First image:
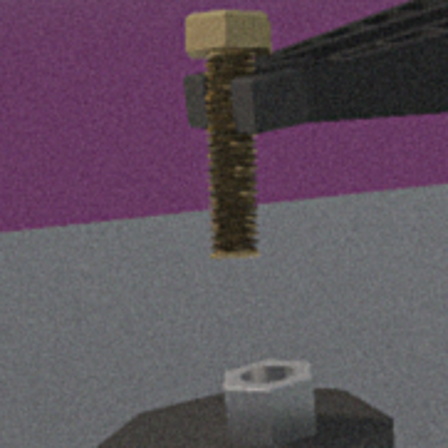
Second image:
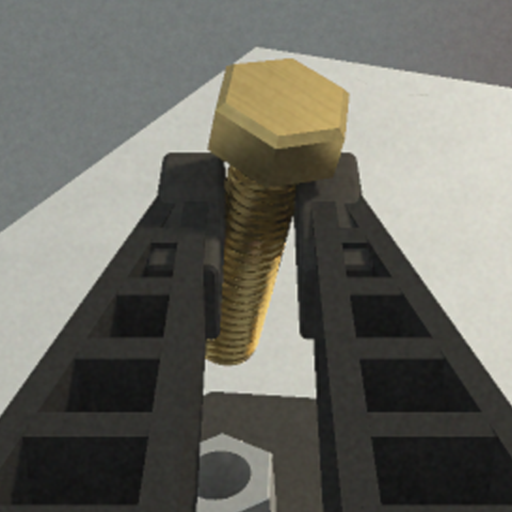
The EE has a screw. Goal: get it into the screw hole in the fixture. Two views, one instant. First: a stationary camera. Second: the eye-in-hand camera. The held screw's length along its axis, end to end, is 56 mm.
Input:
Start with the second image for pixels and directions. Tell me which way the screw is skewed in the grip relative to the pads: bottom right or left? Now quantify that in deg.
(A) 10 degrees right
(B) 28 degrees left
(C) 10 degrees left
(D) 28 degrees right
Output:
C
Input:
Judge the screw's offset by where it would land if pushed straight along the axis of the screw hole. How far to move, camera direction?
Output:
3.5 mm toward the camera.
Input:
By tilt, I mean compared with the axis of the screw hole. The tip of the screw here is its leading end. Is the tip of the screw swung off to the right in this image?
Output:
No.
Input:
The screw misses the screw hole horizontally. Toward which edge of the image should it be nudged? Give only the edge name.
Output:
left
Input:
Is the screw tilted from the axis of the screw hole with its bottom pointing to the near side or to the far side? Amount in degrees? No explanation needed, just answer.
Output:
14 degrees to the far side
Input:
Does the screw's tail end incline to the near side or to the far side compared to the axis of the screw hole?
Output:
near side
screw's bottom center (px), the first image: (235, 257)
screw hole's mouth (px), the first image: (268, 374)
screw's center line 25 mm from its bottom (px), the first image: (232, 148)
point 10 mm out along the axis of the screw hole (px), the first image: (264, 332)
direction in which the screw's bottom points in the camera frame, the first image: [0.06, 0.98, -0.16]
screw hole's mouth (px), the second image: (217, 474)
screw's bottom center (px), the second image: (224, 340)
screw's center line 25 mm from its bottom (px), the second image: (248, 244)
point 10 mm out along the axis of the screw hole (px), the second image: (212, 434)
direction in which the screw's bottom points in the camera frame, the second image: [-0.18, 0.73, 0.66]
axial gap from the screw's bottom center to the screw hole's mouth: 28.3 mm
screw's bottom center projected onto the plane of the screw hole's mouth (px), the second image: (236, 458)
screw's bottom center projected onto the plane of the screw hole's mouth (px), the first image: (245, 375)
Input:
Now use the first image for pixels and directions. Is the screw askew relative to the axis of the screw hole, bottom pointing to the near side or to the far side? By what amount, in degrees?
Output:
19 degrees to the near side
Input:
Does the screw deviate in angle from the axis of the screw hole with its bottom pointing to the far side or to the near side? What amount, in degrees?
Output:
19 degrees to the near side
